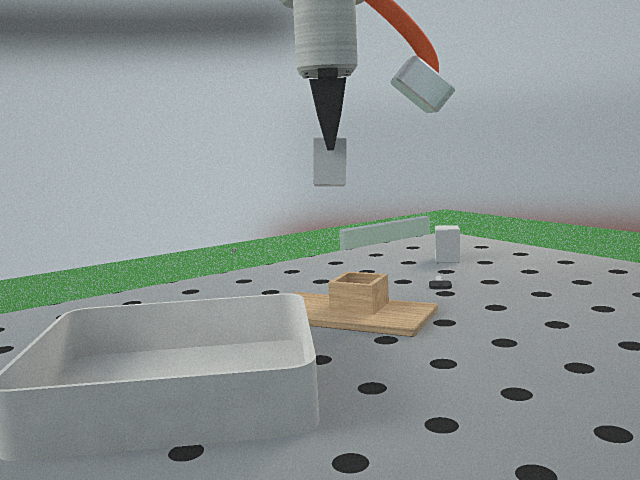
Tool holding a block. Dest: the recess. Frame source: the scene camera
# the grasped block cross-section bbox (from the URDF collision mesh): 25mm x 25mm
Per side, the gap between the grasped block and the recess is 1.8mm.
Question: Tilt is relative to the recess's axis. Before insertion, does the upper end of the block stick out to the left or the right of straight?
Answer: right
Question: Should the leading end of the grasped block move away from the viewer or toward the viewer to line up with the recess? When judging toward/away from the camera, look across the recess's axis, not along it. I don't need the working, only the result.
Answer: Toward
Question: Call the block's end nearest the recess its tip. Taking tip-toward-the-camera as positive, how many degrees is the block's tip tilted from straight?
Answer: 7 degrees
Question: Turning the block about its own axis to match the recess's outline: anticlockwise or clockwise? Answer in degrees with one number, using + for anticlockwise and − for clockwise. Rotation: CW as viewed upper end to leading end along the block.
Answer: -26
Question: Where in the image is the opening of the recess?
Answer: x=358, y=278
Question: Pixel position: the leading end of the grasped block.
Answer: x=329, y=185
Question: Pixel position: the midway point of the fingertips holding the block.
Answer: x=330, y=149
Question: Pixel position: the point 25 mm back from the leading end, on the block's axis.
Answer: x=329, y=153
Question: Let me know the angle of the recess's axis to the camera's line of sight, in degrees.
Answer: 76 degrees
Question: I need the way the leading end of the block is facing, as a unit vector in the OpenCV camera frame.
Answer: [-0.01, 1.00, 0.06]
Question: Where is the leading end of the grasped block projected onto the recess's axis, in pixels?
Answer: x=354, y=185
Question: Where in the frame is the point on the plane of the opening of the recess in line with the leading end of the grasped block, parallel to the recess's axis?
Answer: x=333, y=276
